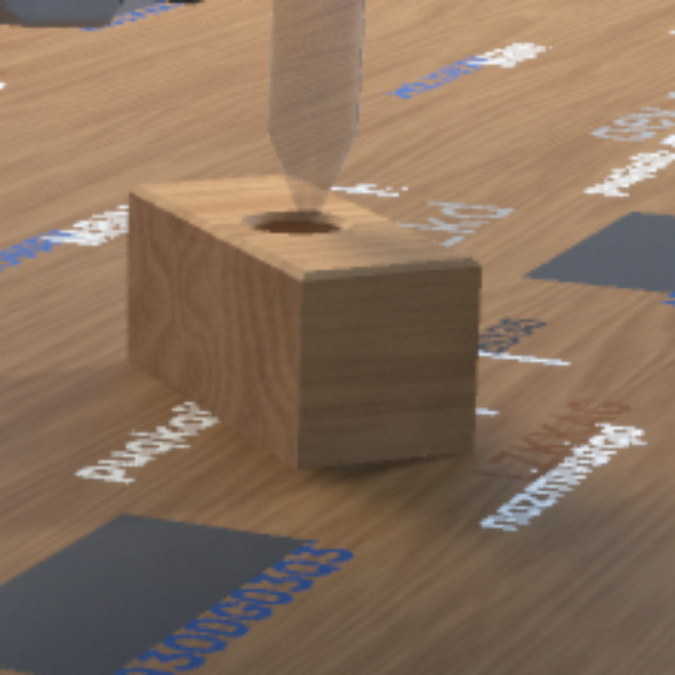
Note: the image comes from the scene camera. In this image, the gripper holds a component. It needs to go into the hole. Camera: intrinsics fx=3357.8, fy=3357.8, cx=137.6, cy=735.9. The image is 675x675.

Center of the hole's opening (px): (296, 222)
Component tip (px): (308, 211)
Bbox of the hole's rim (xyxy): [249, 212, 344, 232]
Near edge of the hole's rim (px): (296, 232)
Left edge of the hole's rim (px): (249, 221)
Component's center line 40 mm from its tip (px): (319, 5)
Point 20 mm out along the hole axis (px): (299, 121)
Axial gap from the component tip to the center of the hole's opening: 0.18 cm
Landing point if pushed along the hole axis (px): (308, 220)
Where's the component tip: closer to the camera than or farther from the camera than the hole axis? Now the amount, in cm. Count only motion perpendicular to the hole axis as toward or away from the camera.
Unclear from this view: somewhere between 0.90 cm closer and 0.40 cm farther. A closer look or another angle would help.
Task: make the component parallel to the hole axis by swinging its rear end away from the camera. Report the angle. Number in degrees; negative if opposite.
-5
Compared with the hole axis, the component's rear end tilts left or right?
Right
